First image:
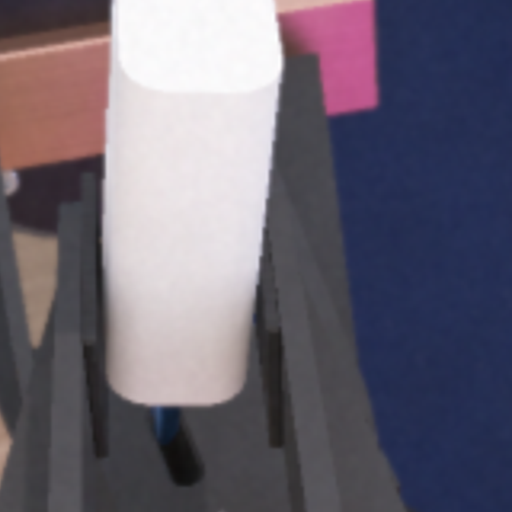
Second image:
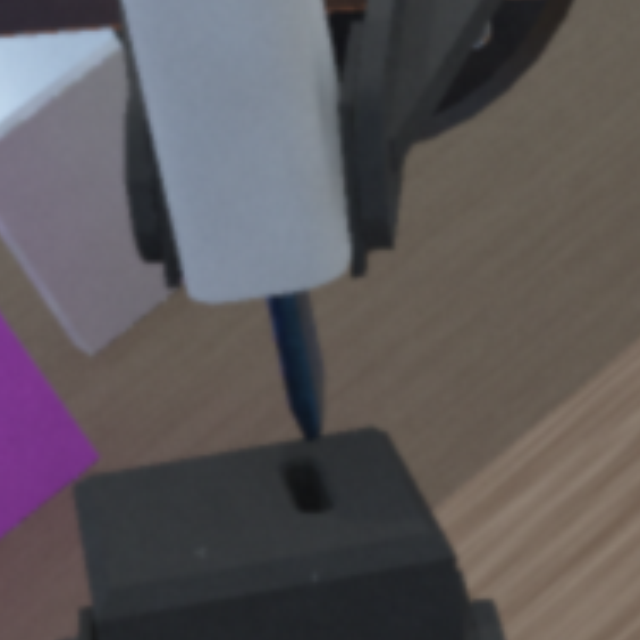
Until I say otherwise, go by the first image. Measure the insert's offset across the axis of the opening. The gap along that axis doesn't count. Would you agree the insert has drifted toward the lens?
Yes
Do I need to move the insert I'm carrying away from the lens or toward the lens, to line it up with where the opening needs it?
I need to move it away from the lens.
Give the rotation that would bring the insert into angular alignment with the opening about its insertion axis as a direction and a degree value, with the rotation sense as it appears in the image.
anticlockwise 15 deg
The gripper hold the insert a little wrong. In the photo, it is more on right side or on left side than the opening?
Left side
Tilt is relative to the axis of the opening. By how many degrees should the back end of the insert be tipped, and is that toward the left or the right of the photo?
5°, toward the left.
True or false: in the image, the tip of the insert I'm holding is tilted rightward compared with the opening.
False
